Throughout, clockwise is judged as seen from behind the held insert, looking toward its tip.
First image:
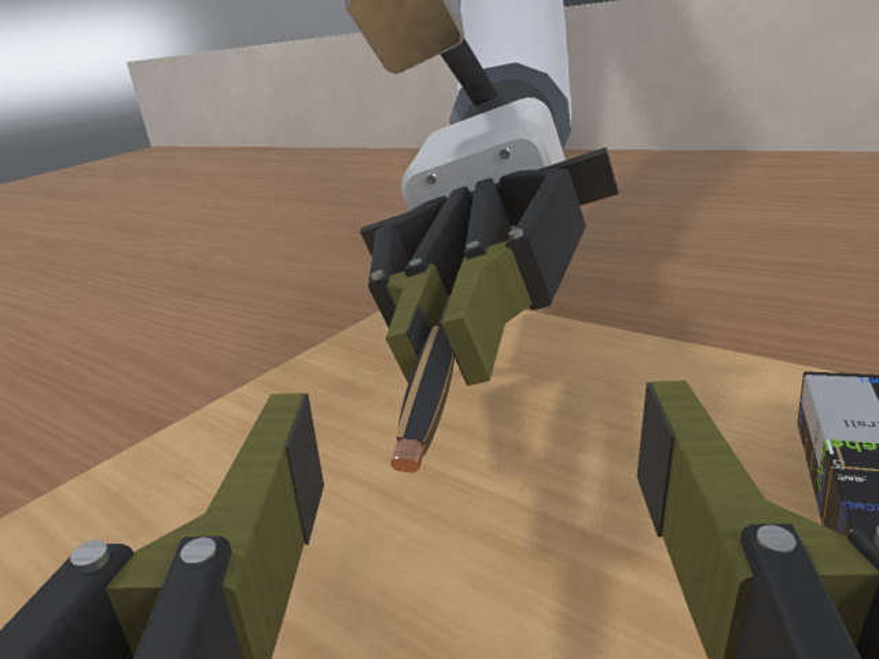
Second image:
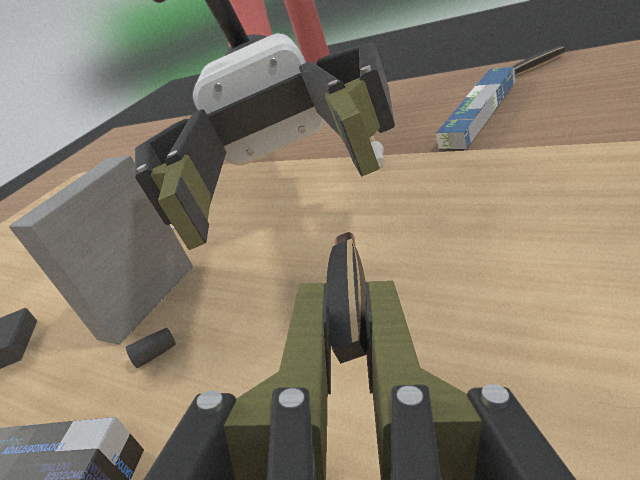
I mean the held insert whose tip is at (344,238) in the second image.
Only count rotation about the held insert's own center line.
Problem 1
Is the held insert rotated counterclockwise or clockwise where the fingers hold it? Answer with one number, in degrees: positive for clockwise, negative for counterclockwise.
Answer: -22
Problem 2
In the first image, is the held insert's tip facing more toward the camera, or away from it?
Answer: Toward
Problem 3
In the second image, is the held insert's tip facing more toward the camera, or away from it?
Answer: Away
